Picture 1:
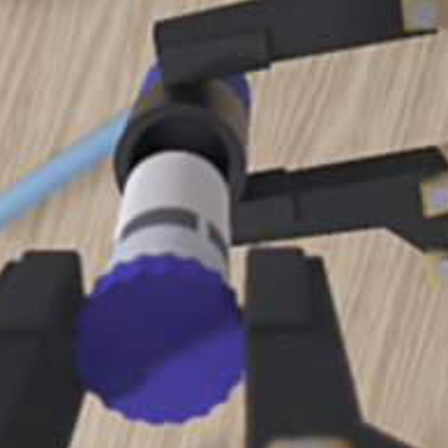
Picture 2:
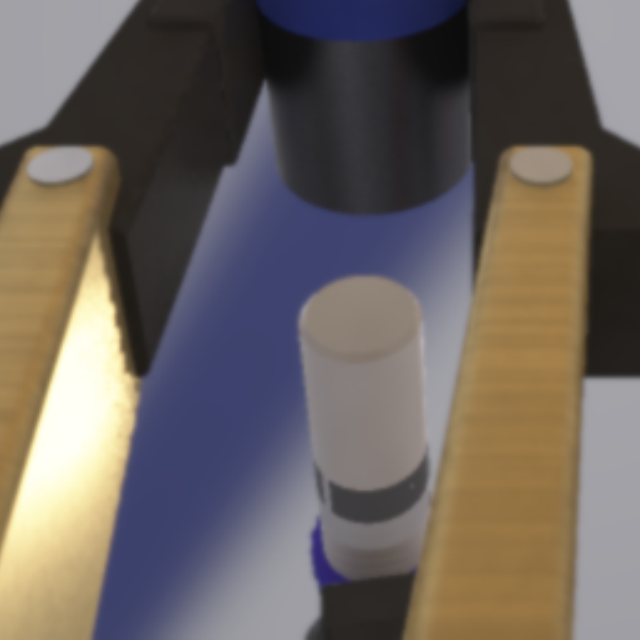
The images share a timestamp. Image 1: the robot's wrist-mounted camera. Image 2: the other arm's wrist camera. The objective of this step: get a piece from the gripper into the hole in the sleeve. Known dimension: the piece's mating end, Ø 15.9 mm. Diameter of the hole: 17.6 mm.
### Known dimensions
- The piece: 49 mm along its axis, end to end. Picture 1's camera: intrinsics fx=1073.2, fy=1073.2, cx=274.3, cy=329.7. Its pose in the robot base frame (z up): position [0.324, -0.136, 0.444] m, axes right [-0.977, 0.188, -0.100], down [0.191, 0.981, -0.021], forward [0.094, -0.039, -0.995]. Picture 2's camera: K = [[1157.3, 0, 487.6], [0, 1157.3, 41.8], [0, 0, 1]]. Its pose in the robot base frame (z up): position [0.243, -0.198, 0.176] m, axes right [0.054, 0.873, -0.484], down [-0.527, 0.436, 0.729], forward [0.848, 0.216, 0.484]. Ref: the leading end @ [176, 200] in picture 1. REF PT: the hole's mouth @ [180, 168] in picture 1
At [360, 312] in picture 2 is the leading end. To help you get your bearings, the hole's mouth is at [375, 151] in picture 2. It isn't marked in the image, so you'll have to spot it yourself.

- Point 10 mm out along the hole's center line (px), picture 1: [175, 188]
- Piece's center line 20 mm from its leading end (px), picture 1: [171, 250]
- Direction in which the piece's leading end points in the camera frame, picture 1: [-0.04, -0.45, 0.89]
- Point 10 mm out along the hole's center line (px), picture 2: [379, 215]
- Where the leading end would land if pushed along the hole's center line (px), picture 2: [348, 161]
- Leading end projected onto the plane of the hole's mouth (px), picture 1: [187, 150]

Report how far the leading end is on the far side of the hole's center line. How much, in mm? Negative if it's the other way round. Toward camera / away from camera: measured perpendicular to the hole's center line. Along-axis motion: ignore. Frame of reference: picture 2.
-2

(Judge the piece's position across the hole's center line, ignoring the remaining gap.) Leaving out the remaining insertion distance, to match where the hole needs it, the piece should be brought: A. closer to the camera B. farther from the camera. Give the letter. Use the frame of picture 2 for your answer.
B

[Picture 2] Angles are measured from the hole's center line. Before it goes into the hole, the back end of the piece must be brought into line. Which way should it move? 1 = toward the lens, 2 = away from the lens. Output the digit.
2

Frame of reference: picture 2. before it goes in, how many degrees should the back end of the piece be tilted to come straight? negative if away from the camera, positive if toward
-2°

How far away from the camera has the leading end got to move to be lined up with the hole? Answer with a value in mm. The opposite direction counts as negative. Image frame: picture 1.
4
